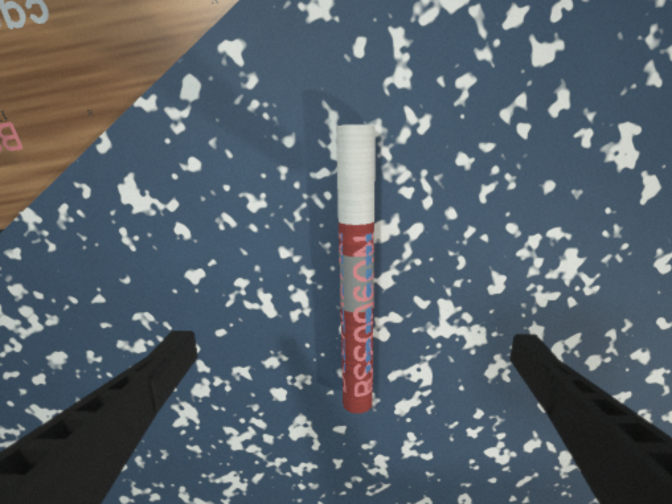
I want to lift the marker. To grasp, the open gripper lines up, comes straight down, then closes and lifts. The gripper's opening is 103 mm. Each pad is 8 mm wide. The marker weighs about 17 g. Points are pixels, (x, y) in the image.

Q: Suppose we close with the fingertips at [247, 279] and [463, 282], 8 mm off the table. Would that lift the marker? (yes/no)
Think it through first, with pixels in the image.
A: Way in: clear.
The fingers overlap it by 8 mm from their tips.
Width at the pads: 15 mm
Once gripped, the pads press on it about 5° from head-on.
Weight: about 17 g
Center of mass: [356, 281], 0 mm horizontally from the middle of where it's gripped
The pads can hold that.
Answer: yes
